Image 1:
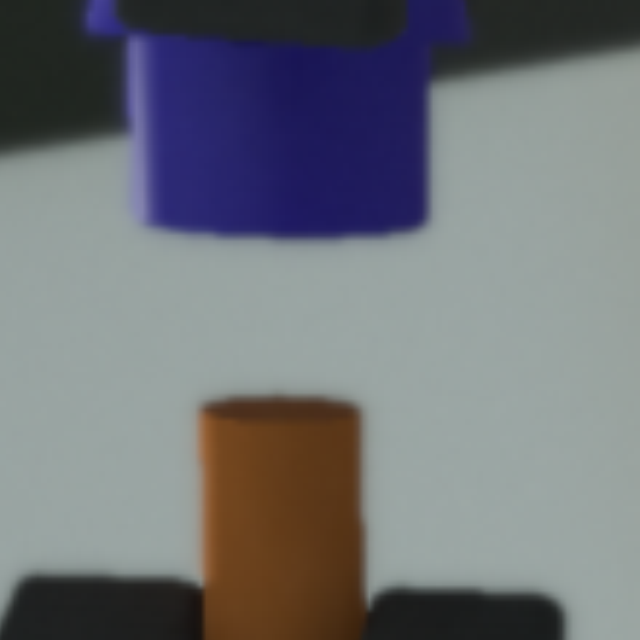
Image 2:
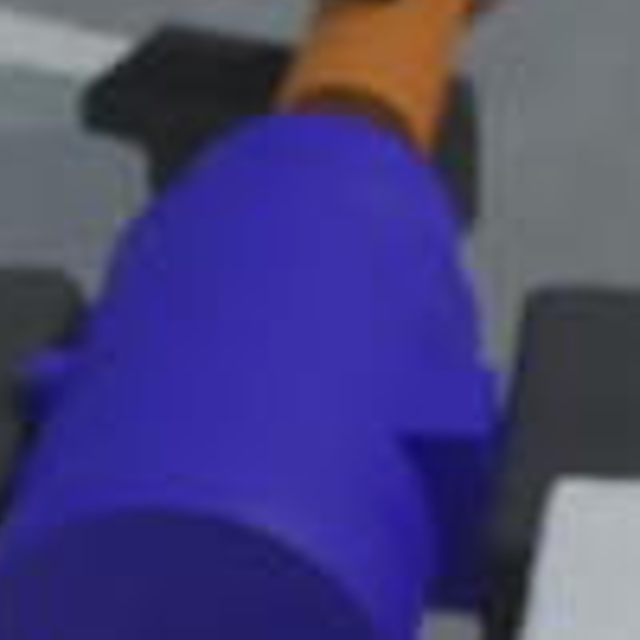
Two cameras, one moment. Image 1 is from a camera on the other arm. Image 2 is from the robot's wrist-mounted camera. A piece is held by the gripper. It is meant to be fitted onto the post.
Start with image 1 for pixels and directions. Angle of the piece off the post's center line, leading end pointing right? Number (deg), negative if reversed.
0
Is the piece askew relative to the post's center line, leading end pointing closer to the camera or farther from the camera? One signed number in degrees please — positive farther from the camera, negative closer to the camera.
0
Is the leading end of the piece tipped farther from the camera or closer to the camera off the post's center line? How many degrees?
0 degrees
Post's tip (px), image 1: (281, 408)
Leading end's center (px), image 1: (282, 224)
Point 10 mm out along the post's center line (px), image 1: (278, 181)
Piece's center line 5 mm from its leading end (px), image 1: (281, 107)
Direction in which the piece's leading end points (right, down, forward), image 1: [-0.03, 0.95, 0.32]
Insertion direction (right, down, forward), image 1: [-0.03, 0.94, 0.33]
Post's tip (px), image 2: (343, 155)
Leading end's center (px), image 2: (318, 240)
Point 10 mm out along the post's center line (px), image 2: (311, 256)
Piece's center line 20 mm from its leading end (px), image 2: (243, 481)
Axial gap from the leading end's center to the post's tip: 8.2 mm
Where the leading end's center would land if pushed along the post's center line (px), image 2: (344, 158)
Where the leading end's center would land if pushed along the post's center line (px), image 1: (285, 408)
